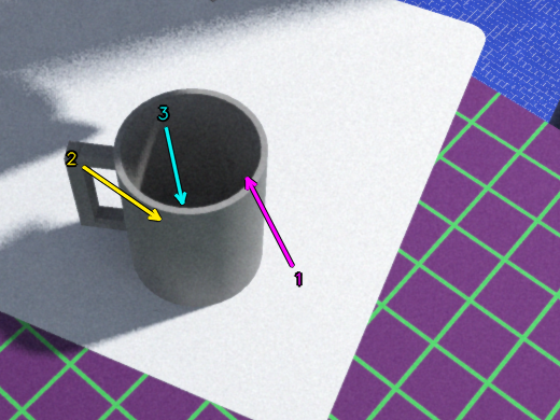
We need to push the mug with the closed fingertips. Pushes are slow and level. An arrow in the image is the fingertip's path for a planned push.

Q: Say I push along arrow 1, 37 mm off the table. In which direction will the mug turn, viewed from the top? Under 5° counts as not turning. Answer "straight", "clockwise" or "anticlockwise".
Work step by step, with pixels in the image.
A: The push goes from (292, 265) to (247, 178).
In the image, it goes mostly up.
The center of mass is at (183, 207). Projected to the push's height, it's at (184, 214).
The push's line passes right of the center of mass.
Pushing up, right of the center of mass, turns it counterclockwise.
Answer: anticlockwise
